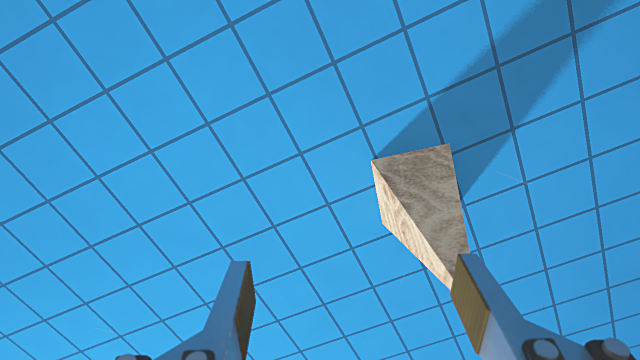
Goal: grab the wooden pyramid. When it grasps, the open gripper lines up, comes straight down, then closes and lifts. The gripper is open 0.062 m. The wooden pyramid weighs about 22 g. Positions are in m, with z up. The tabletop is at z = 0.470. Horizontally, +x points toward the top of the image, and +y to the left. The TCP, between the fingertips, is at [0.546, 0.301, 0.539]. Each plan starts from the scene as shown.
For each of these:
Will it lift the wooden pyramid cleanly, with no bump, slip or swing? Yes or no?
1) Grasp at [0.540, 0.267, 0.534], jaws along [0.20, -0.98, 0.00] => Yes
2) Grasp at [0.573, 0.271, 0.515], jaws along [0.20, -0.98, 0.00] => No
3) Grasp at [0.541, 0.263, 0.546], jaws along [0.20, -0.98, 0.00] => No
